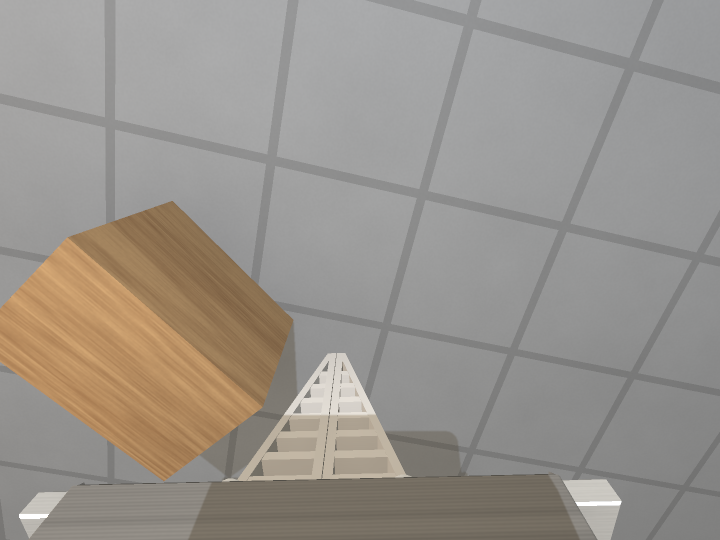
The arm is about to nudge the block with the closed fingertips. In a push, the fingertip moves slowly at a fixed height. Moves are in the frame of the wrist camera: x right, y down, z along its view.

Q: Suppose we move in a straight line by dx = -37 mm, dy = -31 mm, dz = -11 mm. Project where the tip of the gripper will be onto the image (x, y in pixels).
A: [224, 283]

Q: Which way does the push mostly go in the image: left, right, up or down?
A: left

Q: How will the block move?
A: It slides, and turns counterclockwise by about 35° (seen from above).
